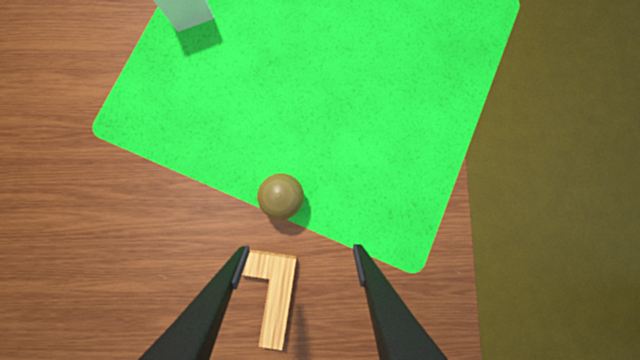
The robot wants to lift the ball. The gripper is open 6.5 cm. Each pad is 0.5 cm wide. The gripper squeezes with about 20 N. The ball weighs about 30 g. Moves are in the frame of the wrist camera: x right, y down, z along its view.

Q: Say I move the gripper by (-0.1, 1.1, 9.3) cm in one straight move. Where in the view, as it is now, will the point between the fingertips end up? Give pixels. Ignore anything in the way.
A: (307, 233)

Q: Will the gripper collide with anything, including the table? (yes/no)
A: no

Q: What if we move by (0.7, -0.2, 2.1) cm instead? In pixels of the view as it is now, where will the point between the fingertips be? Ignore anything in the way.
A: (313, 236)

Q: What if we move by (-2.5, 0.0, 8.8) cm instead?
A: (282, 223)

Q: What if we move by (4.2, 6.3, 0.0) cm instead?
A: (367, 347)

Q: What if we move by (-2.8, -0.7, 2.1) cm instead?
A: (263, 229)
